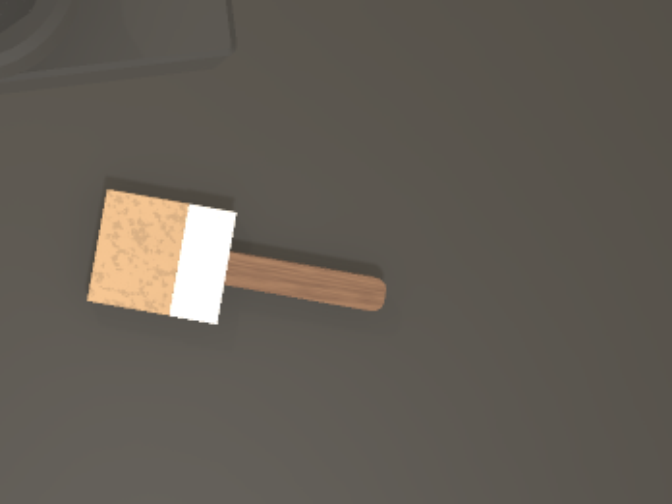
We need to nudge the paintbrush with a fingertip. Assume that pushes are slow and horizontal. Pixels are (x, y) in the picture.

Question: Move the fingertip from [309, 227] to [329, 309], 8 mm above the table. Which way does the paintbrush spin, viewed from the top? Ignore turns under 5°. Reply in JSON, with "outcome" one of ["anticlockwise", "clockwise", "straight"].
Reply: {"outcome": "clockwise"}
